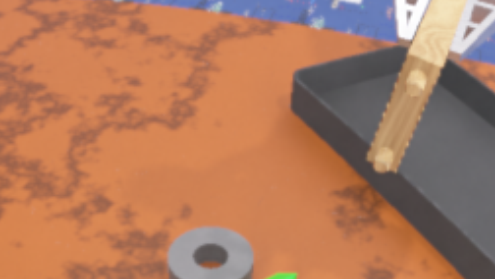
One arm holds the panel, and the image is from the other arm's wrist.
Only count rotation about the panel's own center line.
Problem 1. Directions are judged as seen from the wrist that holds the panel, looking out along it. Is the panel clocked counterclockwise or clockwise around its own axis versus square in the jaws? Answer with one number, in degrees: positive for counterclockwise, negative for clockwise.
+9

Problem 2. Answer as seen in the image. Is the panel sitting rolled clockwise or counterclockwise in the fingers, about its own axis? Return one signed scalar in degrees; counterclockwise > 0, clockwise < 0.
-9

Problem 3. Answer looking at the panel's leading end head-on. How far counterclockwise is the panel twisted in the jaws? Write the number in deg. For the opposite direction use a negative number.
-9

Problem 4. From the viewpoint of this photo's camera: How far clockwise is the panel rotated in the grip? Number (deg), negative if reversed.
+9
